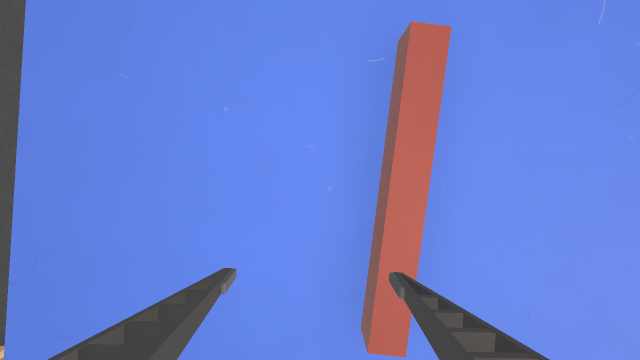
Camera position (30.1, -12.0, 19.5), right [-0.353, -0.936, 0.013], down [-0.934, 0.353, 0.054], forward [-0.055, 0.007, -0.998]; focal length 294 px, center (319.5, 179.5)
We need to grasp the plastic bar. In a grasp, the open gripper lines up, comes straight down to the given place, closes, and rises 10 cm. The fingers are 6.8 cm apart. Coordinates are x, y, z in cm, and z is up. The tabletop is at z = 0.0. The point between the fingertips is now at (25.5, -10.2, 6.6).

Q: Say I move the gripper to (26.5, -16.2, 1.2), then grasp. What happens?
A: It's held firmly, and lifts cleanly.

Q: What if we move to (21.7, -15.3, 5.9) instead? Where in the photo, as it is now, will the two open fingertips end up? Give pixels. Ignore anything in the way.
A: (370, 303) and (512, 306)

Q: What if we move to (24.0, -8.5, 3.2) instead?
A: (234, 286) and (354, 289)

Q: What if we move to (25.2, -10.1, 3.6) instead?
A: (253, 259) and (377, 262)

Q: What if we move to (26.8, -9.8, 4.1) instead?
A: (234, 236) and (363, 239)

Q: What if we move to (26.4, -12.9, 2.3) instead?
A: (294, 215) and (409, 218)

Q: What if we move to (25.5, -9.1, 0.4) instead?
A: (247, 243) and (350, 246)

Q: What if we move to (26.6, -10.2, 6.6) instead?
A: (227, 251) and (380, 255)
